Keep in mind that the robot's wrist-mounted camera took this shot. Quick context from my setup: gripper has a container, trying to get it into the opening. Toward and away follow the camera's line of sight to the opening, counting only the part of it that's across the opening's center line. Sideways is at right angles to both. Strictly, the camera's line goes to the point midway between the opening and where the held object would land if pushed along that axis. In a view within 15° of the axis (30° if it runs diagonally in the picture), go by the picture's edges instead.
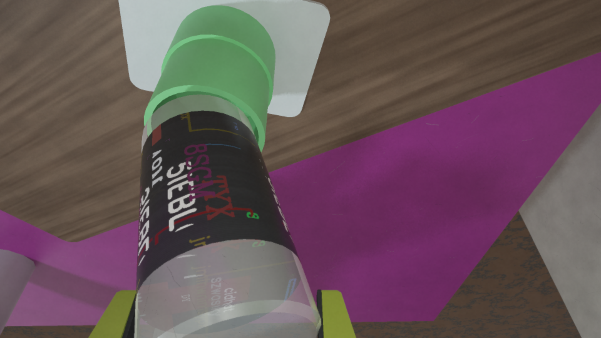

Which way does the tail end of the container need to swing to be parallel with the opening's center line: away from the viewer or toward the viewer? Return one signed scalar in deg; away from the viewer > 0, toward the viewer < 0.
13
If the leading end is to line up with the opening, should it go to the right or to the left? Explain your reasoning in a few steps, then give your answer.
Leading end at (200,140), opening at (206,134)
Gap along the axis ≈ 8.9 mm
Pushed straight in, it lands at (203,127)
Its miss has a component of 4.4 px to the left
Scale that way ≈ 2.14 px/mm
Offset = 4.4 / 2.14 = 2.1 mm
Answer: Right
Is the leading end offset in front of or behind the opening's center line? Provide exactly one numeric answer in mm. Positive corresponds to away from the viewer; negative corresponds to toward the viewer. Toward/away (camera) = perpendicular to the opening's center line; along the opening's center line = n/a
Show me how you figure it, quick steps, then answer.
Leading end at (200,140), opening at (206,134)
Gap along the axis ≈ 8.9 mm
Pushed straight in, it lands at (203,127)
Its miss has a component of 6.5 px toward the viewer
Scale that way ≈ 1.46 px/mm
Offset = 6.5 / 1.46 = 4.5 mm
Answer: -4.5
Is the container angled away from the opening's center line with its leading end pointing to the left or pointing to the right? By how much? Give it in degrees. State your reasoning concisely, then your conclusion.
Leading end at (200,140)
50 mm back along its center line: (213,219)
If it were straight, that would be at (174,233)
The difference has a component of 32.7 px to the right
At about 2.81 px/mm, that's 32.7 / 2.81 = 11.6 mm
Its tail end leans asin(11.6 / 50) = 13° that way, so its leading end points to the left
Answer: 13° left
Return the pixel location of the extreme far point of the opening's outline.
(197,166)
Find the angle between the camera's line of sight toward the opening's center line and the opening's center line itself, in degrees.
45
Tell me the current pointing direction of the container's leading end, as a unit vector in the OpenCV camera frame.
[-0.30, -0.64, 0.71]
